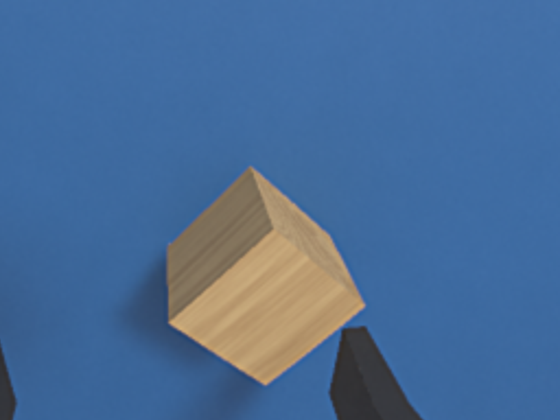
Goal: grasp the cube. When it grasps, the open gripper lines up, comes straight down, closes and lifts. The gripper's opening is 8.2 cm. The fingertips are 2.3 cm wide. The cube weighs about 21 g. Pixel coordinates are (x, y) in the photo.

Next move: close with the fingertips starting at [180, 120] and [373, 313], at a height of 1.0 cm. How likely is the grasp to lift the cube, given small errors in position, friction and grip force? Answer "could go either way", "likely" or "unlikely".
likely
